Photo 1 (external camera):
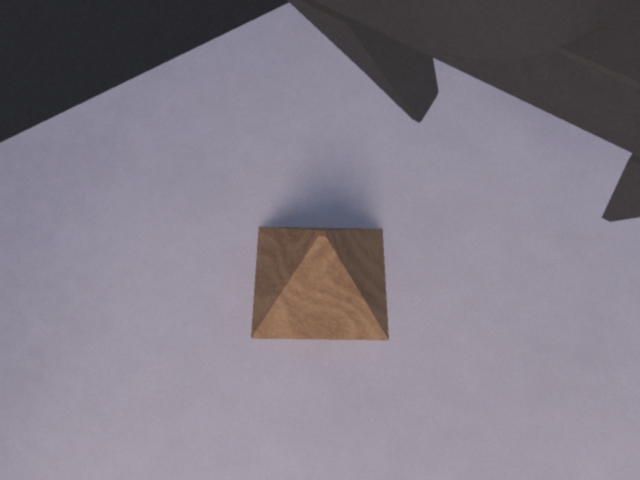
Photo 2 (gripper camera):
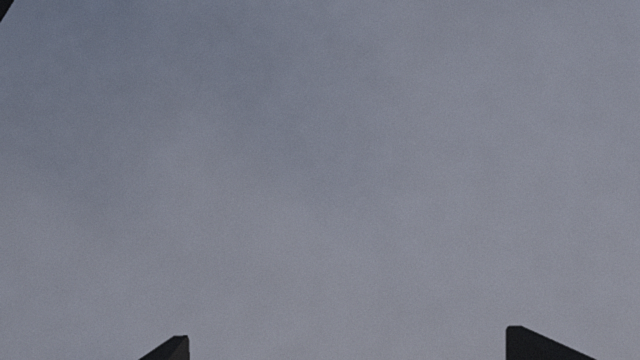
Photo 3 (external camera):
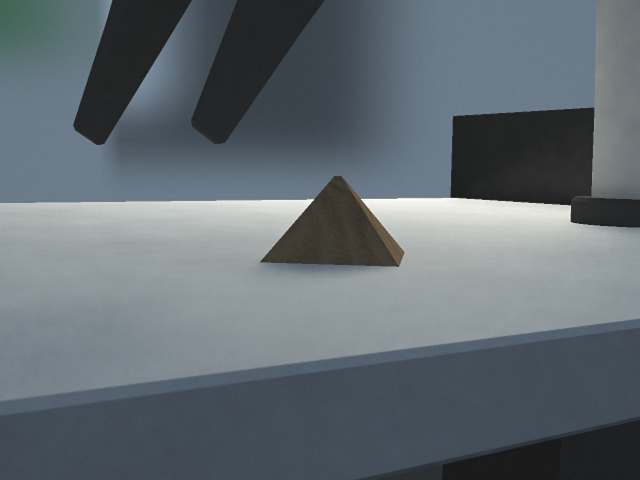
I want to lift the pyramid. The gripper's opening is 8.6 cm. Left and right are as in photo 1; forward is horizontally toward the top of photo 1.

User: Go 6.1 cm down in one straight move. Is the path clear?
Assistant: No
